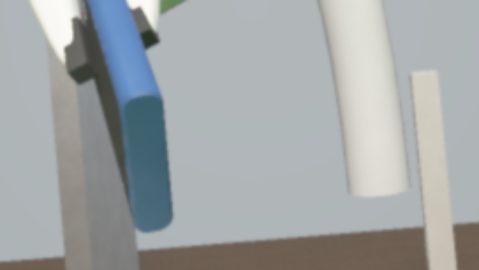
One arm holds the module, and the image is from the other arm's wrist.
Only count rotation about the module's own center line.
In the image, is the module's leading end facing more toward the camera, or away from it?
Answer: toward

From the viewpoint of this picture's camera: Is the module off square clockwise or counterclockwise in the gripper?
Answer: clockwise
